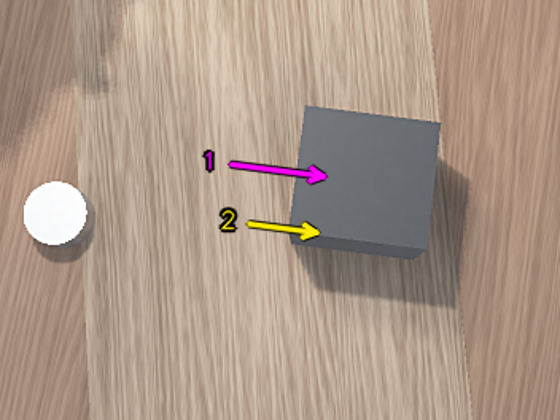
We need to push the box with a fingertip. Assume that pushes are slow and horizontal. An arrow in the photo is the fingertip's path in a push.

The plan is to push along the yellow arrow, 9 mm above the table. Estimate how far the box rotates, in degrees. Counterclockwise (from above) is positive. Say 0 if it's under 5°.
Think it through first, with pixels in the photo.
The push goes from (249, 223) to (316, 232).
In the photo, it goes mostly right.
The center of mass is at (361, 186). Projected to the push's height, it's at (359, 193).
The push's line passes below the center of mass.
Pushing right, below the center of mass, turns it counterclockwise.
Answer: 18
